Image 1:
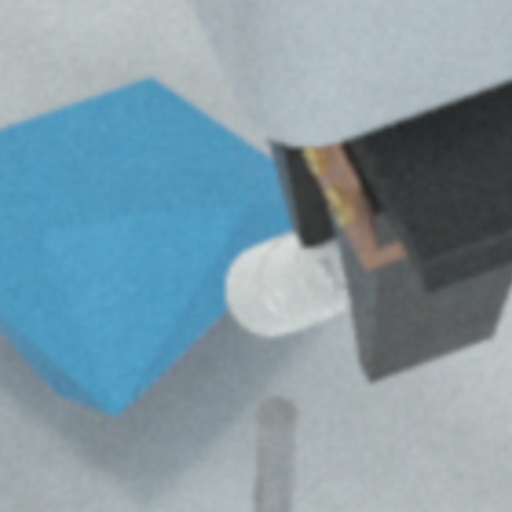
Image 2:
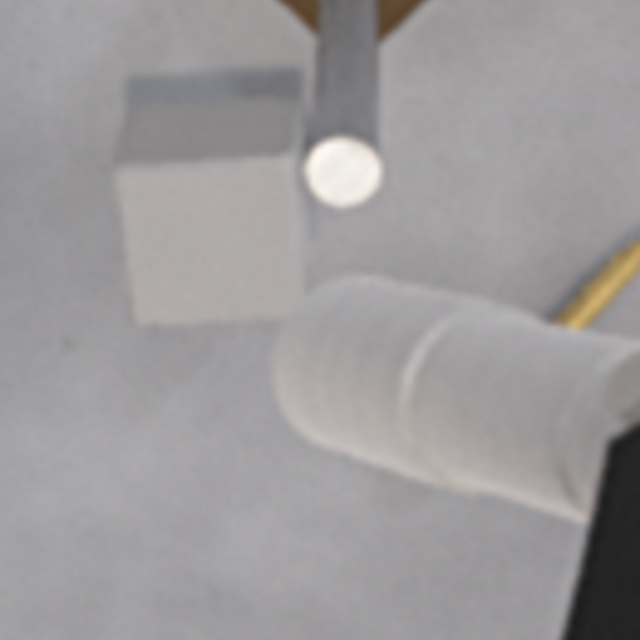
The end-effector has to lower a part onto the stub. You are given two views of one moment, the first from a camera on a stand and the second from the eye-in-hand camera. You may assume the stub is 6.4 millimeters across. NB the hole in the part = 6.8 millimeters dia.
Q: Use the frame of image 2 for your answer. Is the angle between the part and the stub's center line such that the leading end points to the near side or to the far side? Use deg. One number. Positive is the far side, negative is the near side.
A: 21
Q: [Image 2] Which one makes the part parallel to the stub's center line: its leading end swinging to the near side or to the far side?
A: Near side
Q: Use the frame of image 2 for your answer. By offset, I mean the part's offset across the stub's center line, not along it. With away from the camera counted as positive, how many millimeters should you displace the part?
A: -1.5 mm
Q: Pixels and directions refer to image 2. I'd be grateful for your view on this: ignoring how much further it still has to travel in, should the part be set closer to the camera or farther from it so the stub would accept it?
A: closer
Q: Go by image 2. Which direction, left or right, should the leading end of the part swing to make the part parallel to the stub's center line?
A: Right
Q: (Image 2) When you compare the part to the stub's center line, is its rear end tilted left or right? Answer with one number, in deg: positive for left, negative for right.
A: -28
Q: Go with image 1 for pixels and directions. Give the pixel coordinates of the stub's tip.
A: [277, 412]
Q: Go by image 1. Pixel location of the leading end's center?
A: [269, 290]
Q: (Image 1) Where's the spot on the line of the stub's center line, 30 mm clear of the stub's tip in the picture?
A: [280, 296]
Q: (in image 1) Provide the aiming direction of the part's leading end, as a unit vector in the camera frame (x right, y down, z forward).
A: [-0.21, 0.12, 0.97]
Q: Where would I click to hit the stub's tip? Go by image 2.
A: [343, 172]
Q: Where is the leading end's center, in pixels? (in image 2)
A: [350, 361]
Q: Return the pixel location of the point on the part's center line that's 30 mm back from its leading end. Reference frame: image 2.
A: [561, 419]
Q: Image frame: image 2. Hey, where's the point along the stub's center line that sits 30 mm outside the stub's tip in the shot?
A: [337, 329]
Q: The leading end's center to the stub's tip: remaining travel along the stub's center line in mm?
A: 32.5 mm
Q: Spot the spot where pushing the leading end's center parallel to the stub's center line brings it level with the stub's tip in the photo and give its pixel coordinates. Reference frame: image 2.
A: [355, 187]
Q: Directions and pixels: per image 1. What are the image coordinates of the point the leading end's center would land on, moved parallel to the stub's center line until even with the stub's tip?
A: [266, 417]
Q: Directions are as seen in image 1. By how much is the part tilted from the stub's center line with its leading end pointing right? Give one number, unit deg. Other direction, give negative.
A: -14
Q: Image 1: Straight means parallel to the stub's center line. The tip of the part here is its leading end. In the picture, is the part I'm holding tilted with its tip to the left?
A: Yes
